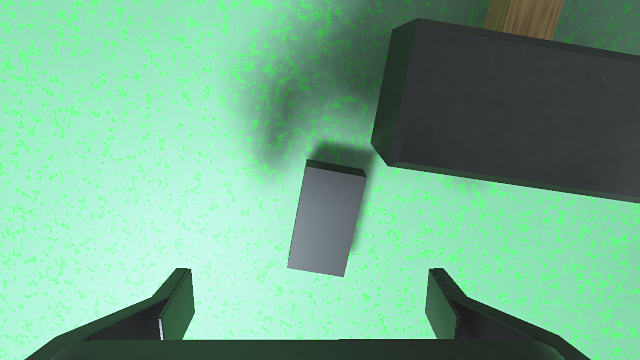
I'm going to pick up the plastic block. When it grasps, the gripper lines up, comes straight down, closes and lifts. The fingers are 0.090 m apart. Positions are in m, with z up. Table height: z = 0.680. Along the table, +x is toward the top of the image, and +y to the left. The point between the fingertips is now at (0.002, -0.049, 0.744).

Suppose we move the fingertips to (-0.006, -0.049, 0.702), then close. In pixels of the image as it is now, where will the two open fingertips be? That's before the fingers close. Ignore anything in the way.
(220, 260) and (402, 260)

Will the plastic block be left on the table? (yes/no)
yes
